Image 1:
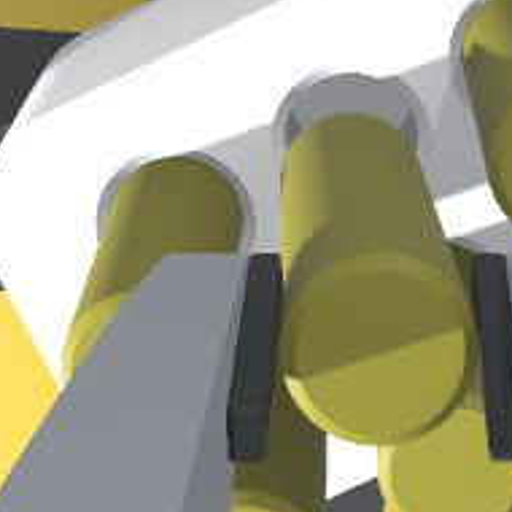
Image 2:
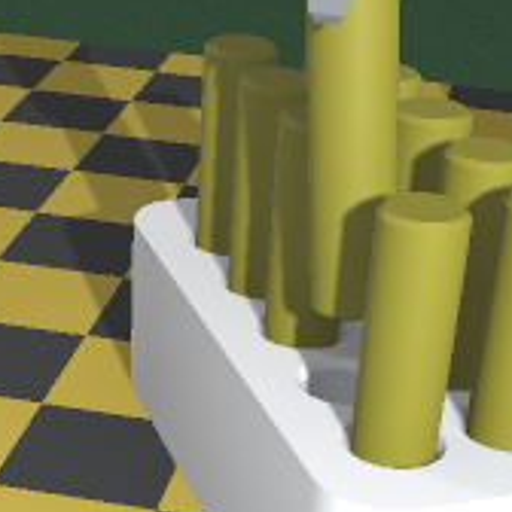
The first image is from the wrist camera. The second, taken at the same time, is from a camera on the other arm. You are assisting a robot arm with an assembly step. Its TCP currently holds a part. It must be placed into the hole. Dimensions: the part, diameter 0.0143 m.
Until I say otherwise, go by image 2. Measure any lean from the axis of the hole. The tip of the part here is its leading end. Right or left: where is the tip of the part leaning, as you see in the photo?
right
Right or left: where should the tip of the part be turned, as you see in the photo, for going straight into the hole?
left
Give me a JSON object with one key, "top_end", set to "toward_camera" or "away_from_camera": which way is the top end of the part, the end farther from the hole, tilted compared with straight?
{"top_end": "away_from_camera"}
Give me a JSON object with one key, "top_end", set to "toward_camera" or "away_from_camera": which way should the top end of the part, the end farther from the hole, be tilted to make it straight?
{"top_end": "toward_camera"}
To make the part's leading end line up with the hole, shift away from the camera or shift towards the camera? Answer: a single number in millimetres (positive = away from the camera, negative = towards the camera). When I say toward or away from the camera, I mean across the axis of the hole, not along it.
0
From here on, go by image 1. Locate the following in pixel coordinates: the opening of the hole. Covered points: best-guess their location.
[351, 141]
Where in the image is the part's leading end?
[350, 181]
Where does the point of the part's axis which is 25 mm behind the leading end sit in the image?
[360, 238]
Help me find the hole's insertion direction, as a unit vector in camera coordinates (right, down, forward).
[-0.02, -0.19, 0.98]
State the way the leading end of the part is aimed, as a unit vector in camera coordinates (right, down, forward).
[-0.05, -0.09, 0.99]
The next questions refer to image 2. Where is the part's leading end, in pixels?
[352, 307]
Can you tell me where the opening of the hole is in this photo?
[344, 381]
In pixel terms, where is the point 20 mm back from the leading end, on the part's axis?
[352, 193]
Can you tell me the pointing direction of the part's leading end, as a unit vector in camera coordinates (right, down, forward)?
[0.05, 0.85, 0.52]
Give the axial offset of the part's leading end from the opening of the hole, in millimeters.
14
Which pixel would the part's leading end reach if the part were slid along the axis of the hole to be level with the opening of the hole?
[344, 381]
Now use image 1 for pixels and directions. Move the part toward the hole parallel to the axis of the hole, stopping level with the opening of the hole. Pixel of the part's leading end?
[350, 141]
